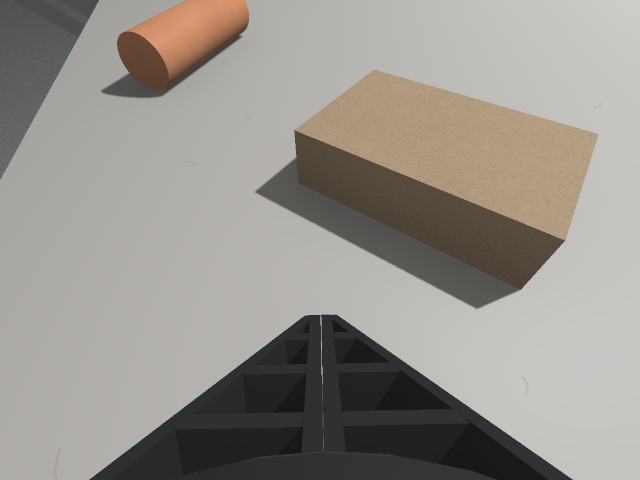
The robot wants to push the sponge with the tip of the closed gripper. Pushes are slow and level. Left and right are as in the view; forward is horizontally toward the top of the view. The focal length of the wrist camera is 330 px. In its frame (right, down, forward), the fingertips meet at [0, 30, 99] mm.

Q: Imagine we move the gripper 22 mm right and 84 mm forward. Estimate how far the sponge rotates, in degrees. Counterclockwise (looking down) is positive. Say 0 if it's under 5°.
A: -19
